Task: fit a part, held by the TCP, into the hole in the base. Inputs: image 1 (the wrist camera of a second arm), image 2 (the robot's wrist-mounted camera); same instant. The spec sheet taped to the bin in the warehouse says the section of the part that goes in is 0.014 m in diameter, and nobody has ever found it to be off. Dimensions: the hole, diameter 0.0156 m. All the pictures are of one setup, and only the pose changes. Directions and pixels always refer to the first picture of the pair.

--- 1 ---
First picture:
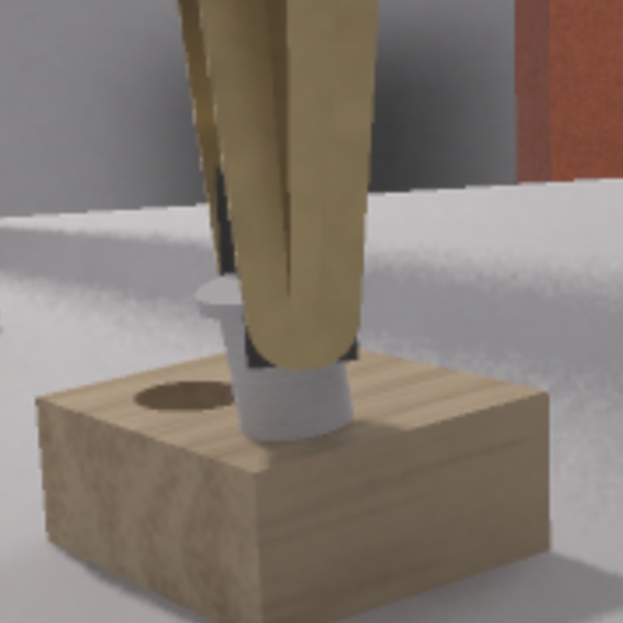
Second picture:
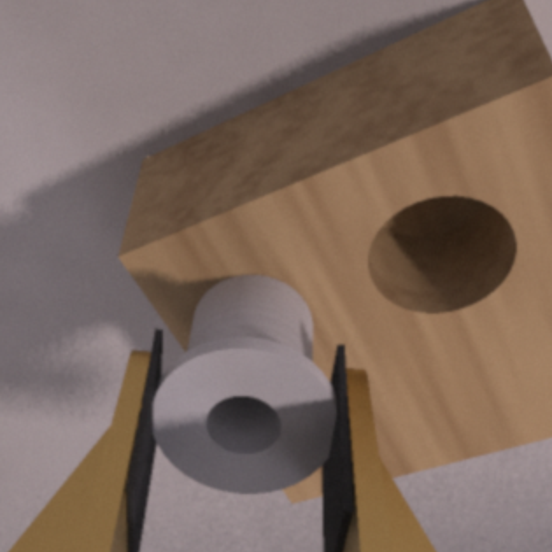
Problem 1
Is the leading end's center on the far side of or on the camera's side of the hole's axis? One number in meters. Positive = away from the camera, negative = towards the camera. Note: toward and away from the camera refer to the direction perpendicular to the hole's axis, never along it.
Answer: -0.0179

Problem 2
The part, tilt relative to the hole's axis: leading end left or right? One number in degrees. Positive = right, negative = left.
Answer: 7
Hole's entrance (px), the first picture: (189, 395)
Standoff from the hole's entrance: 0.0010 m

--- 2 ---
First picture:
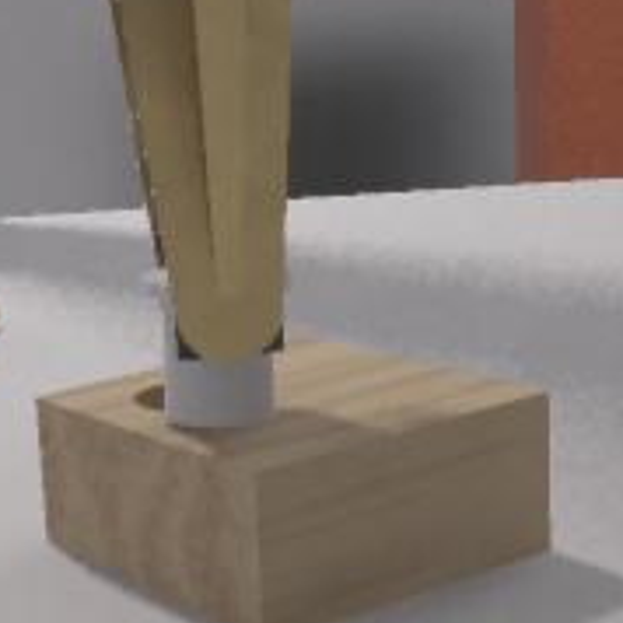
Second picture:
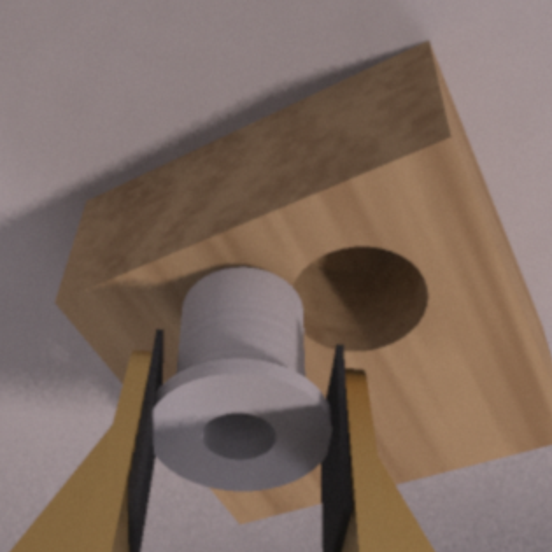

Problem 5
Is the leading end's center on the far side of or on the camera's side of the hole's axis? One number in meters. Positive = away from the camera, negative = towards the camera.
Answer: -0.0127

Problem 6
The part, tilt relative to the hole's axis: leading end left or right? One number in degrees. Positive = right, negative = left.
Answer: -2
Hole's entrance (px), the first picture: (189, 395)
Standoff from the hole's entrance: 0.0008 m

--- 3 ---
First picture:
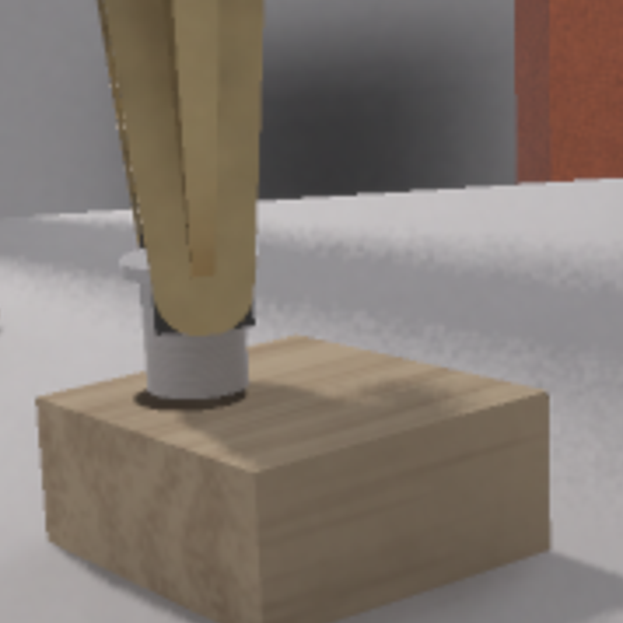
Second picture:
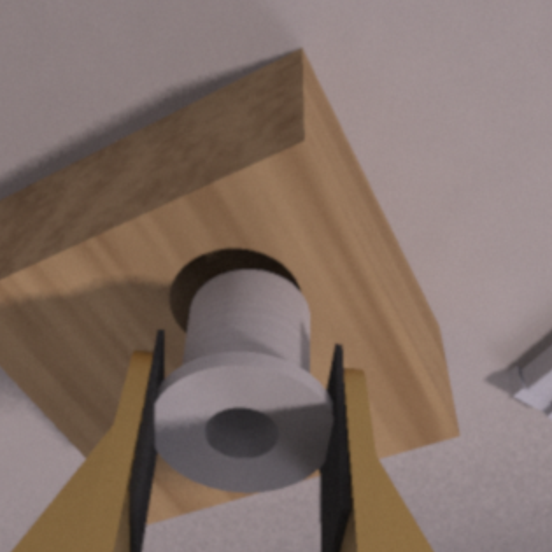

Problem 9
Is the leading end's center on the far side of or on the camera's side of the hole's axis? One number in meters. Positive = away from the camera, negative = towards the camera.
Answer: 0.0019

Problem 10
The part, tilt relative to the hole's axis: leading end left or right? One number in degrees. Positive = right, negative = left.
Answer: 0
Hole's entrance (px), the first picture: (189, 395)
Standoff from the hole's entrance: 0.0010 m

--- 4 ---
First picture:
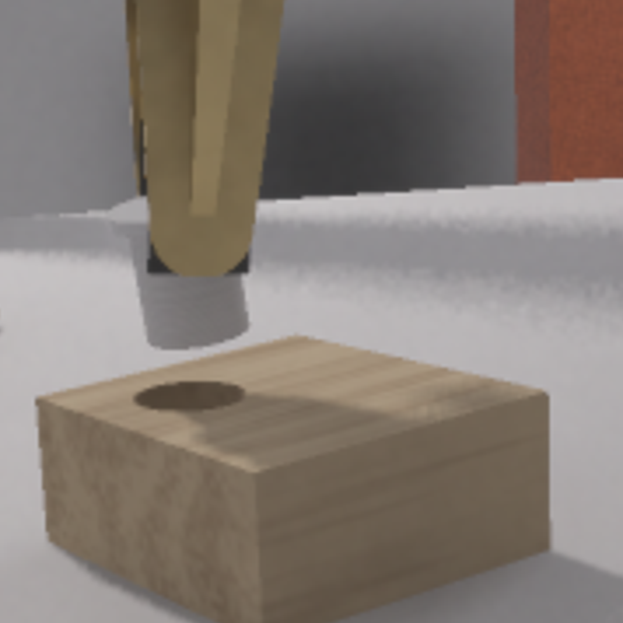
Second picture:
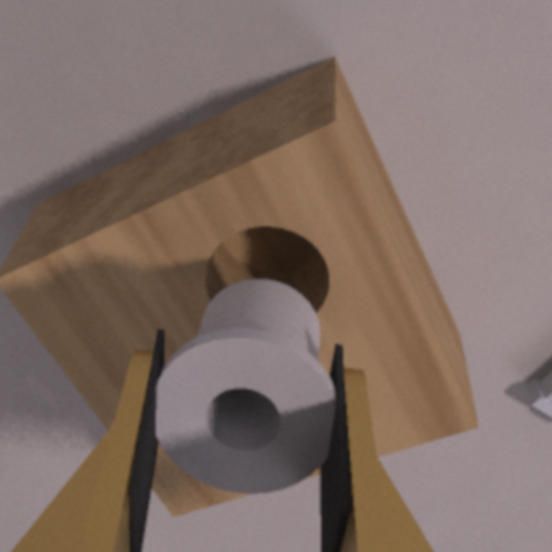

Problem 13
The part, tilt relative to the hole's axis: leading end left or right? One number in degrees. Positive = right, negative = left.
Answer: 6
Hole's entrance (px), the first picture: (189, 395)
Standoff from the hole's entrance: 0.0088 m

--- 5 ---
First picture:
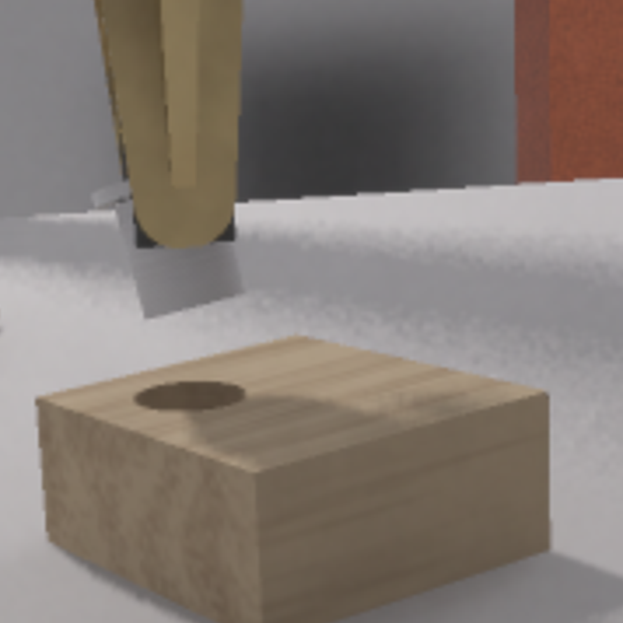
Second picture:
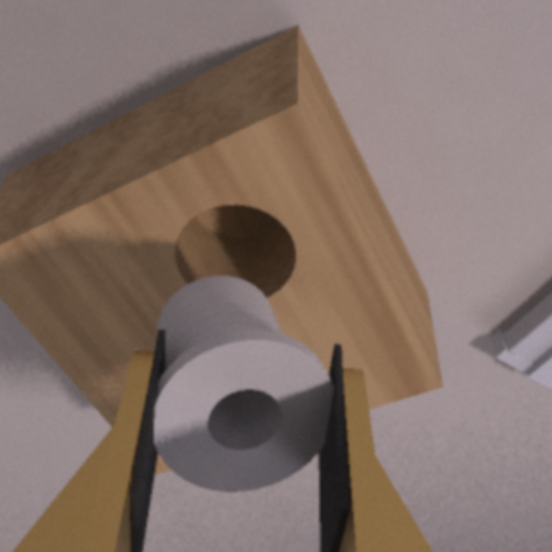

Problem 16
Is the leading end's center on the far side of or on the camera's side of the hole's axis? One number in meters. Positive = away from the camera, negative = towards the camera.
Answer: -0.0014

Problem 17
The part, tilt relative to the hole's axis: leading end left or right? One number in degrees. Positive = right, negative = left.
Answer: 11
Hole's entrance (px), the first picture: (189, 395)
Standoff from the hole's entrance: 0.0129 m

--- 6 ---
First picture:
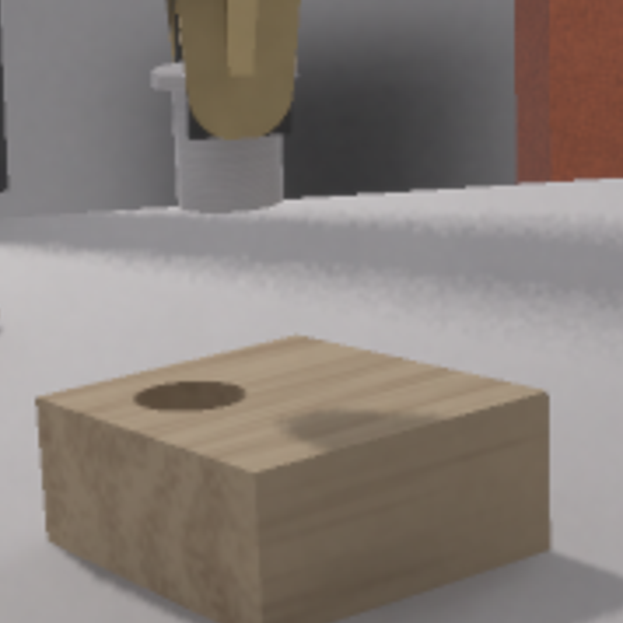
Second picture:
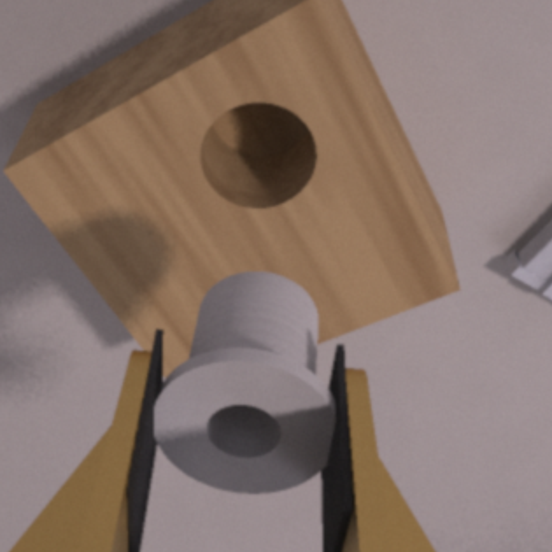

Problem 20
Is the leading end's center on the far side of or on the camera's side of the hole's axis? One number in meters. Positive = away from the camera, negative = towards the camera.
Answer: 0.0020

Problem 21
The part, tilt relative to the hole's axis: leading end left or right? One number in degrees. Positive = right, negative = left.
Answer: 0
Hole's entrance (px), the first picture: (189, 395)
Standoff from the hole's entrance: 0.0264 m
